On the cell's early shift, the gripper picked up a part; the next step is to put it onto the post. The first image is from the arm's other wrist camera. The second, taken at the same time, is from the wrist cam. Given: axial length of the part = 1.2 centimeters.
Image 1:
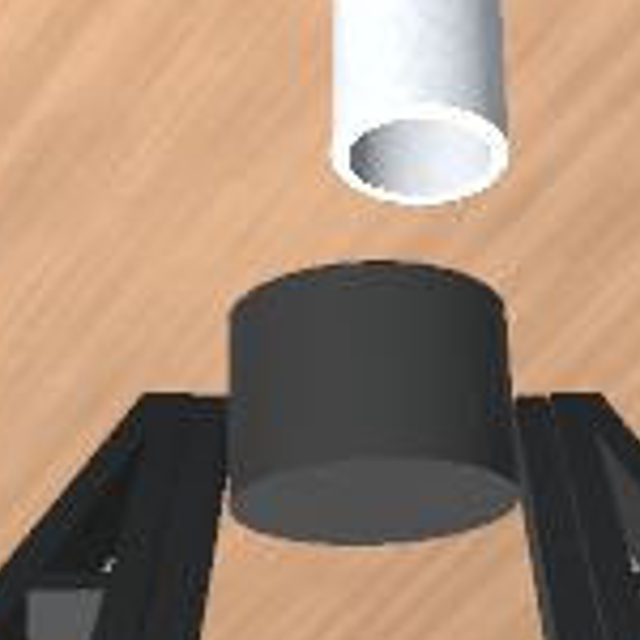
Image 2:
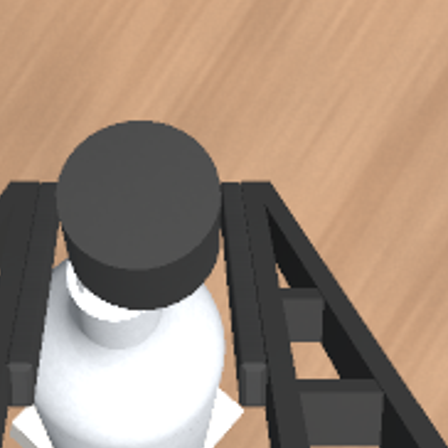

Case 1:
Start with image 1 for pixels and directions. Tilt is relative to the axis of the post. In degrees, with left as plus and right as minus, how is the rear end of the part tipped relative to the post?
-2.2°

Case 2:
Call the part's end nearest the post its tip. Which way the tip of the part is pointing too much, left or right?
It points too much to the left.

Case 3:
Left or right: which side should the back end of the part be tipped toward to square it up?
Left

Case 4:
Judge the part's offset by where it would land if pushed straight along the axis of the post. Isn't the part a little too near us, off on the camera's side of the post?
No

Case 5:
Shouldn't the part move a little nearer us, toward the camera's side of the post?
Yes

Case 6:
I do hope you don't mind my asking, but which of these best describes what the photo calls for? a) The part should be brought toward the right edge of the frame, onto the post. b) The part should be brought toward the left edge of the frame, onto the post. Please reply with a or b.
a

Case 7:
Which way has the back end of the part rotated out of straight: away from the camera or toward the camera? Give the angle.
Away from the camera, 7.4°
